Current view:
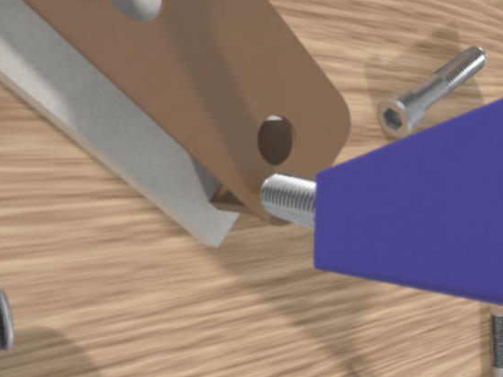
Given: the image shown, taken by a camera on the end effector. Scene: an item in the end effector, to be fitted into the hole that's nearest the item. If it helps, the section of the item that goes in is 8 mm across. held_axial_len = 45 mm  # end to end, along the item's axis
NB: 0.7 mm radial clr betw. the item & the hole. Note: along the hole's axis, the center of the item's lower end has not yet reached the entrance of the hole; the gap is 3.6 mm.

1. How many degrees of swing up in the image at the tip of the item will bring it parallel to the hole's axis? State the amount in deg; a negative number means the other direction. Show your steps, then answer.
Tip at [278, 194]
10 mm back along its center line: [307, 202]
If it were straight, that would be at [313, 197]
The difference has a component of 5.1 px down in the image
At about 5.88 px/mm, that's 5.1 / 5.88 = 0.9 mm
Its back end leans asin(0.9 / 10) = 5° that way, so its tip points up in the image
Answer: -5
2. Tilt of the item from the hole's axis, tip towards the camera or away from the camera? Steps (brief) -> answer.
If it were straight, the item would be seen about 37° from end-on
It's seen about 31° from end-on
Its back end leans 37 - 31 = 6° towards the camera, so its tip points away from the camera
Answer: away
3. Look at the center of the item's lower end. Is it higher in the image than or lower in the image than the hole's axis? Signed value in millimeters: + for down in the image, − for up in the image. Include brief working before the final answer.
Tip at [278, 194], hole at [277, 140]
Gap along the axis ≈ 3.6 mm
Pushed straight in, it lands at [267, 193]
Its miss has a component of 52.6 px down in the image
Scale that way ≈ 5.39 px/mm
Offset = 52.6 / 5.39 = 9.8 mm
Answer: 9.8
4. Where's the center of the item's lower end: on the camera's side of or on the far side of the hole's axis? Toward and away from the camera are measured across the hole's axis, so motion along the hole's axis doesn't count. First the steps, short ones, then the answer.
Tip at [278, 194], hole at [277, 140]
Gap along the axis ≈ 3.6 mm
Pushed straight in, it lands at [267, 193]
Its miss has a component of 10.0 px towards the camera
Scale that way ≈ 4.31 px/mm
Offset = 10.0 / 4.31 = 2.3 mm
Answer: camera's side
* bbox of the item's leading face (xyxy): [259, 173, 296, 214]
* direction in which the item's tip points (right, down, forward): [-0.57, -0.24, 0.79]
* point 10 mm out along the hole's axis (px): [312, 140]
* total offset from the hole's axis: 10.0 mm
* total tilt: 9 deg
